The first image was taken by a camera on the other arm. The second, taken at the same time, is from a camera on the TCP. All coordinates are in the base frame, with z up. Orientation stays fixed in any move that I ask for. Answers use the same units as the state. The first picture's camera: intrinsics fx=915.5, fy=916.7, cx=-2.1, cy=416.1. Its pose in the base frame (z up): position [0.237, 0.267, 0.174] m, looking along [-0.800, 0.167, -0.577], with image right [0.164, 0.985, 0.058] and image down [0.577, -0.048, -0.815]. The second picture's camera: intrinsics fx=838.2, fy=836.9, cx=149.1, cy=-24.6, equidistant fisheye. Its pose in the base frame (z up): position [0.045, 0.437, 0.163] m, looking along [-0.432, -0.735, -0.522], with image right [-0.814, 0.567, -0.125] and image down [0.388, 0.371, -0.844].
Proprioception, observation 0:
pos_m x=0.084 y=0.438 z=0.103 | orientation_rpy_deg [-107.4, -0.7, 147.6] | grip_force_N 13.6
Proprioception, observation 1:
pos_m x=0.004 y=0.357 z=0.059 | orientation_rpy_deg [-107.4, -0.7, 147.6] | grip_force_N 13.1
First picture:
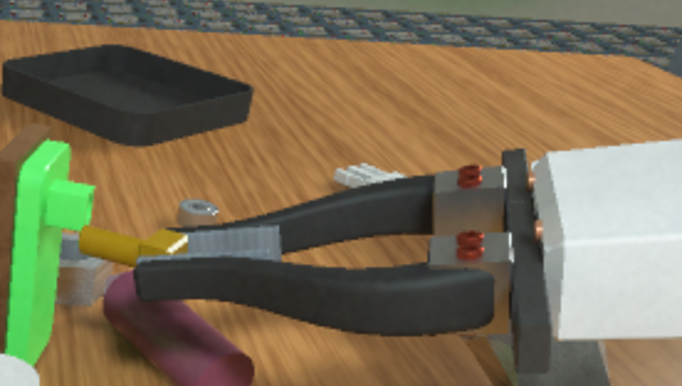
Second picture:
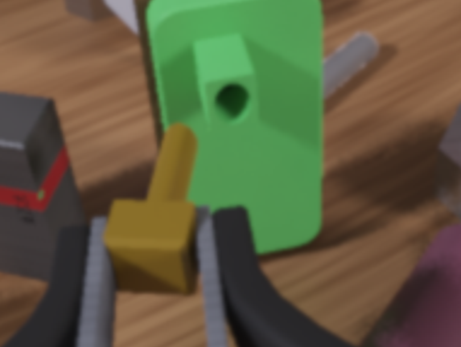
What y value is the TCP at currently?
0.357
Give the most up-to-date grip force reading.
13.1 N
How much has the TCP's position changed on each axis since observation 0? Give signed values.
x=-0.080 y=-0.081 z=-0.044
